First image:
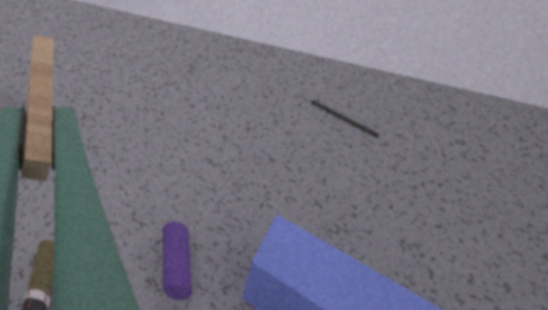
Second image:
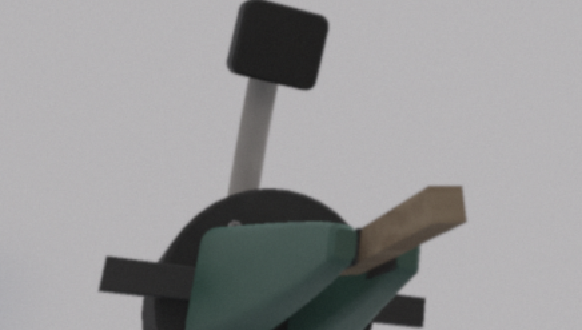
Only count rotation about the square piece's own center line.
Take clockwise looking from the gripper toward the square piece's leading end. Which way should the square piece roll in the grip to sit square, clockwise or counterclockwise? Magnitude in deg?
Counterclockwise, 11°
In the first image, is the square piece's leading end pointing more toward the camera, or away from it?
Away
